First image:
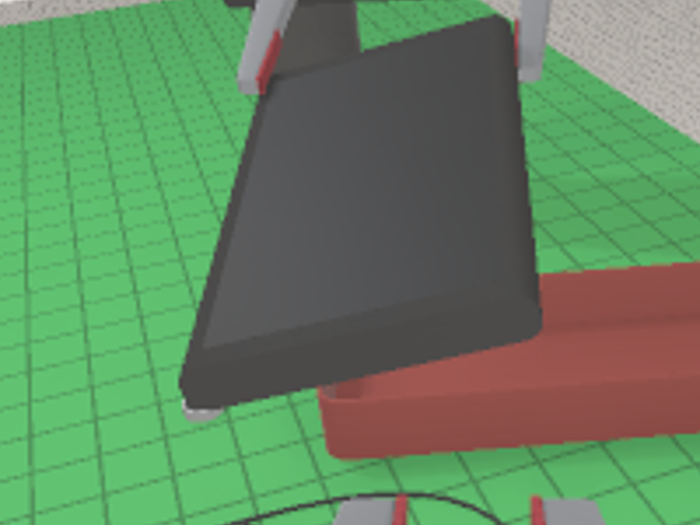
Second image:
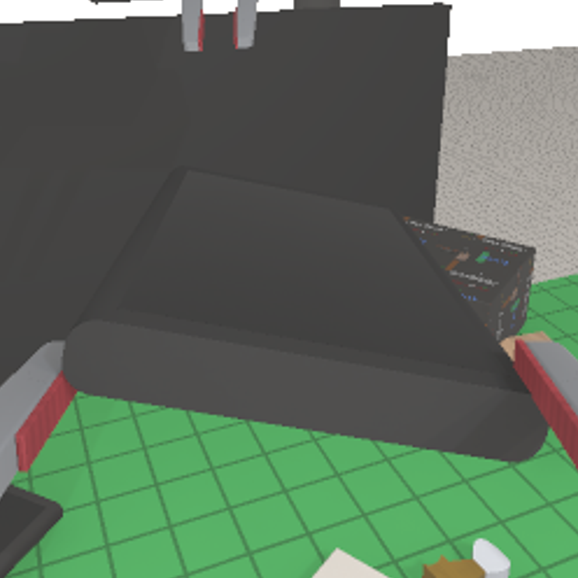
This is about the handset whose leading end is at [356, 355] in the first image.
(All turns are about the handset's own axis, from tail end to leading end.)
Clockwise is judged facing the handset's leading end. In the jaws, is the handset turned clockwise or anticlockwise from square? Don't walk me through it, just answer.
Anticlockwise
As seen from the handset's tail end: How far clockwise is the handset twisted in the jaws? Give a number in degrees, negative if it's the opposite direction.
+11.9
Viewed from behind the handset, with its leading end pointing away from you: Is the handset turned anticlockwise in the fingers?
No
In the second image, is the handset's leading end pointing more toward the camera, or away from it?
Away
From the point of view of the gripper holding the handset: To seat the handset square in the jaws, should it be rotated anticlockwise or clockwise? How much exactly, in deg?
Anticlockwise, 11.9°
